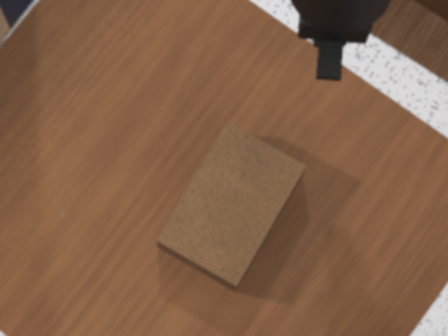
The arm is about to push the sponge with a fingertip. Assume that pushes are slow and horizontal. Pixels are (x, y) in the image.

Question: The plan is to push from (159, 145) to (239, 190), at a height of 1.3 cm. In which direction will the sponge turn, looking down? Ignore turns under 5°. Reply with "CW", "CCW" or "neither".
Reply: CW

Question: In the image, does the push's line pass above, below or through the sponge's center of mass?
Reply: Above it

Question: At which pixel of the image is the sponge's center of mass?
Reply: (231, 207)

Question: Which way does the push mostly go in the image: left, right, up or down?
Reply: right
